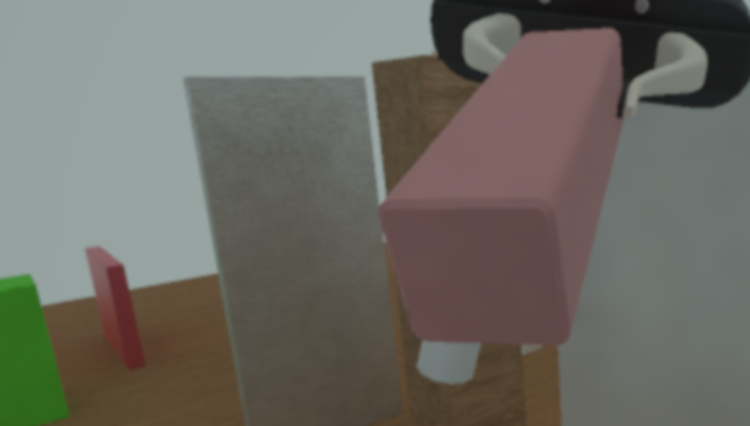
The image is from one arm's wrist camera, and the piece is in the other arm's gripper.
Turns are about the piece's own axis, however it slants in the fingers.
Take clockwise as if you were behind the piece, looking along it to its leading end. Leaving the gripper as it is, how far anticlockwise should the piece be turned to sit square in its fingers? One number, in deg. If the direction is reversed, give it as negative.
+9

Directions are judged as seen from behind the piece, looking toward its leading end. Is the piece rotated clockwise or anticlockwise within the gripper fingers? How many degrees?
clockwise, 9°

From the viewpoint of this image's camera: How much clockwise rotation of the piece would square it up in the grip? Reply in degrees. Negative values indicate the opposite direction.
+9
